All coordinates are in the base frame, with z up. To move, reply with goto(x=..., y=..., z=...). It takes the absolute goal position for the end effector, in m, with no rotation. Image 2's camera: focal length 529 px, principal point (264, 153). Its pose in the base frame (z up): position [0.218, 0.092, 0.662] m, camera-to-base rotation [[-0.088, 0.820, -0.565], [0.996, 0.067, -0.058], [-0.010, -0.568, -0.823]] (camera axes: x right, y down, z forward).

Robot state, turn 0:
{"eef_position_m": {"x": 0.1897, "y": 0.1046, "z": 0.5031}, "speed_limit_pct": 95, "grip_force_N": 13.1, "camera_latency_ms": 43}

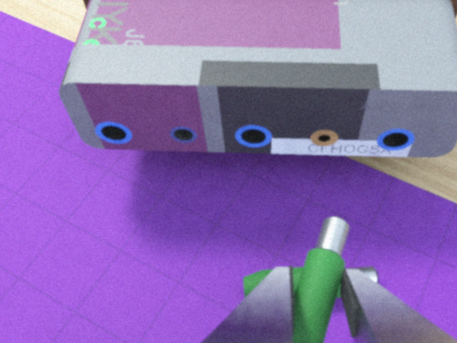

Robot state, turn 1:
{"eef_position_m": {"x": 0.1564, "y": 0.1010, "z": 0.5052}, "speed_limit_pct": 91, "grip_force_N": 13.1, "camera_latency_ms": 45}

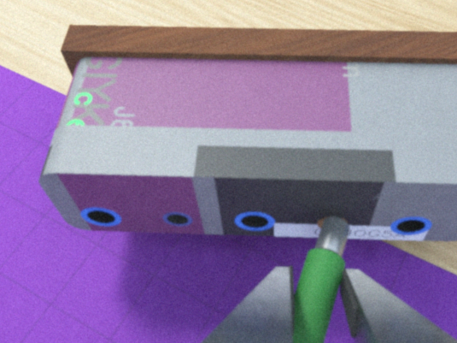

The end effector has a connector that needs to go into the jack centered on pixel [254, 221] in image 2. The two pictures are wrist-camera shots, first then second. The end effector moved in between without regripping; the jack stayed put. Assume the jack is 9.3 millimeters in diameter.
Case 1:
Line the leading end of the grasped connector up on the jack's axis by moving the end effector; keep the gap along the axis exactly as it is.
goto(x=0.1577, y=0.0741, z=0.5017)
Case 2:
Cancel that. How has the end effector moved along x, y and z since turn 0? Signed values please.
{"x": -0.0333, "y": -0.0036, "z": 0.0021}
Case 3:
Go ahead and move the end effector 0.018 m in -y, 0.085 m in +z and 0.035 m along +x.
goto(x=0.1914, y=0.0830, z=0.5902)
